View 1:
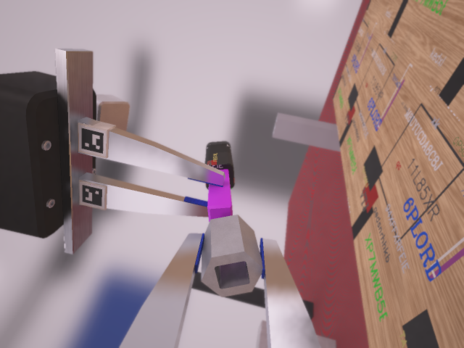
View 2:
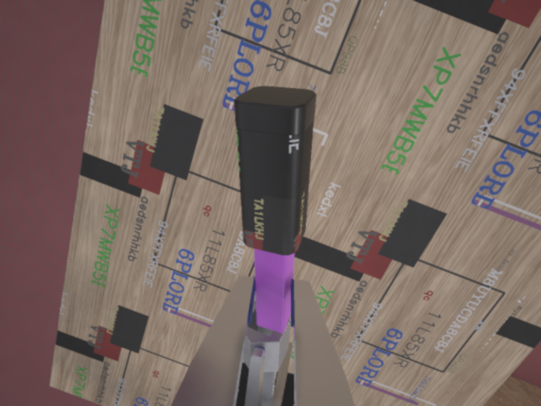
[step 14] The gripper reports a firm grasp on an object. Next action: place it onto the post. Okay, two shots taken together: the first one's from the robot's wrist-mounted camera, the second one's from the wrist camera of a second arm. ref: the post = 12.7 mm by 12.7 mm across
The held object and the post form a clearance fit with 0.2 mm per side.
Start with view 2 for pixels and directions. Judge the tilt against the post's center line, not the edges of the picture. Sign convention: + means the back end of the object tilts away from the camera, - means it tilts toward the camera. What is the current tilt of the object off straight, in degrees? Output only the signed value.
+2.3
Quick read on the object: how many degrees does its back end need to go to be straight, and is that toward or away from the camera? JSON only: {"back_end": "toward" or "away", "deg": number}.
{"back_end": "toward", "deg": 2.3}
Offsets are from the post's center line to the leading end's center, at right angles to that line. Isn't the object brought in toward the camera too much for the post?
No
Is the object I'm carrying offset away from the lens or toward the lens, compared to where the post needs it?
It's offset away from the lens.
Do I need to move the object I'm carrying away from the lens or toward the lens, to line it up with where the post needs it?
I need to move it toward the lens.
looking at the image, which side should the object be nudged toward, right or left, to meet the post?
right
